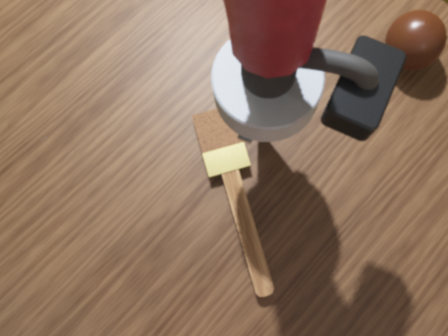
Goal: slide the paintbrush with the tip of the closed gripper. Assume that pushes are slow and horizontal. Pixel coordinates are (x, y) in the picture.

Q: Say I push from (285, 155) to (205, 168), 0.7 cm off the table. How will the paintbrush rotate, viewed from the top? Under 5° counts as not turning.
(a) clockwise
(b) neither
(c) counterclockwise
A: c
